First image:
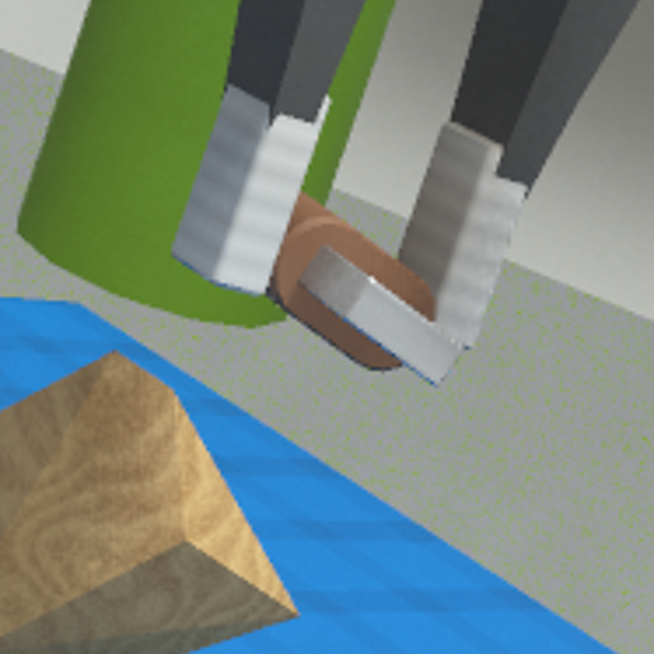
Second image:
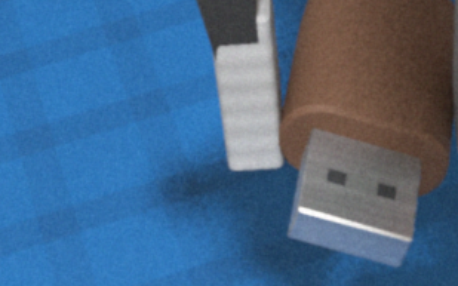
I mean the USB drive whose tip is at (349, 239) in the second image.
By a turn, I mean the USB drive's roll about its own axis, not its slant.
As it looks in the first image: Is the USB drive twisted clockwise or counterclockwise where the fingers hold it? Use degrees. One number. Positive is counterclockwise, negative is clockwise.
-18

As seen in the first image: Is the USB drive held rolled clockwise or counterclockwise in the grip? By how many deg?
clockwise, 18°

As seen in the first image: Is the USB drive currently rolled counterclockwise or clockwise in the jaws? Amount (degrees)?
clockwise, 18°
